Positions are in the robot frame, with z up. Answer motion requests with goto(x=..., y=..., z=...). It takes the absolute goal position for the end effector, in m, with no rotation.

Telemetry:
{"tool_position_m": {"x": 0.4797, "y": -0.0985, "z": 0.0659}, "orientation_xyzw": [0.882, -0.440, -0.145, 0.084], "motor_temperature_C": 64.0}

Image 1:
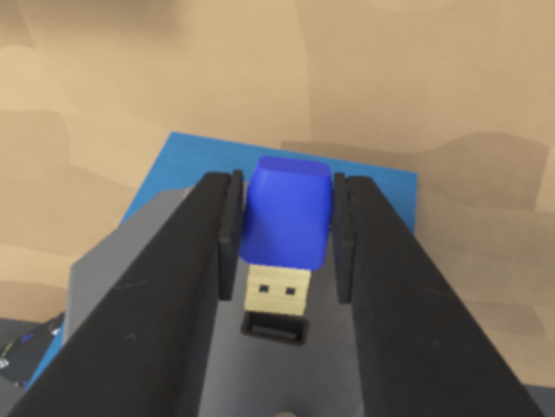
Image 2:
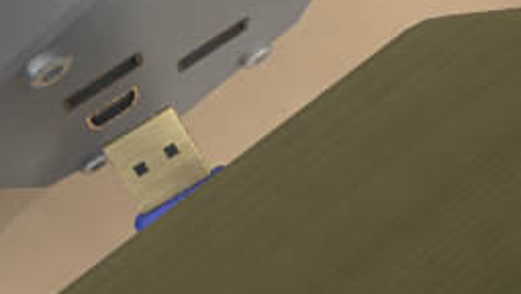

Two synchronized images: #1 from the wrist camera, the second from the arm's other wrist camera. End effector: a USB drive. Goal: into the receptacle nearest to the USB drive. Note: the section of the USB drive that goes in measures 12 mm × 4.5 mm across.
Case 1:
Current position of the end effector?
{"x": 0.4797, "y": -0.0985, "z": 0.0659}
